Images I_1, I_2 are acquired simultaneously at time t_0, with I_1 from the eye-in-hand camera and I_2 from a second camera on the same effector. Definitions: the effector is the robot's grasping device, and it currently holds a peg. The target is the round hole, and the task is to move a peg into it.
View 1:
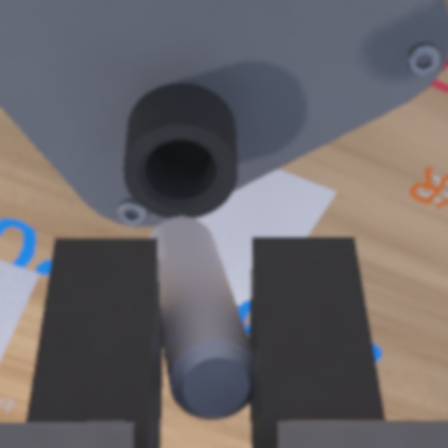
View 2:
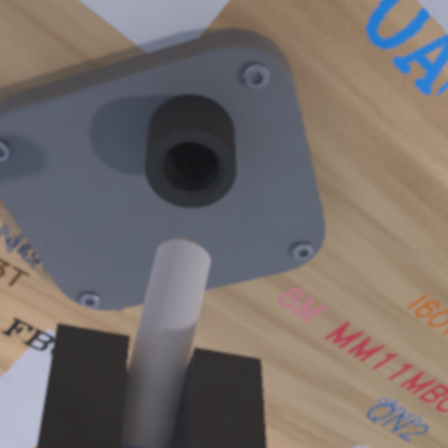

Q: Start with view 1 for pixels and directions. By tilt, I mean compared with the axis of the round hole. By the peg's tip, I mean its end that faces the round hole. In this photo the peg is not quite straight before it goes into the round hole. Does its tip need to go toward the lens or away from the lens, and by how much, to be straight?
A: Toward the lens, 18°
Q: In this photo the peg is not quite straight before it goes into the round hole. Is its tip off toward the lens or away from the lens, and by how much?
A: Away from the lens, 18°
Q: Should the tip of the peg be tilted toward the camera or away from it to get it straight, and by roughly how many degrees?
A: Toward the camera, 18°
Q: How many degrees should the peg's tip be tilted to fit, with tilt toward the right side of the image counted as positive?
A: 6°
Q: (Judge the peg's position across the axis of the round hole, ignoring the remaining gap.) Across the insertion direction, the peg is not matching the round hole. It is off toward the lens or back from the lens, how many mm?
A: Toward the lens, 1.9 mm.
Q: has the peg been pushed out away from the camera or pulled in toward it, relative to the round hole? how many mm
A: pulled in toward the camera, 1.9 mm
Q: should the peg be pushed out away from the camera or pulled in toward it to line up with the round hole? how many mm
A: pushed out away from the camera, 1.9 mm
